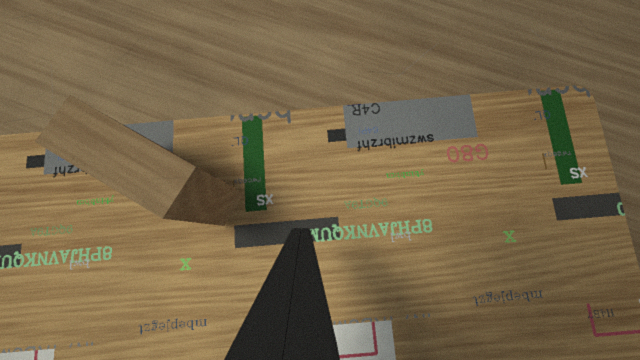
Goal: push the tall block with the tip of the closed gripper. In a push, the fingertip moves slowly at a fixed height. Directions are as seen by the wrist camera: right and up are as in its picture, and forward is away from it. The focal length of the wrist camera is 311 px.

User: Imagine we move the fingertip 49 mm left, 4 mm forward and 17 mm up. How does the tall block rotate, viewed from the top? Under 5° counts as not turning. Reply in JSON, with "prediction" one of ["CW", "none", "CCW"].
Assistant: {"prediction": "none"}
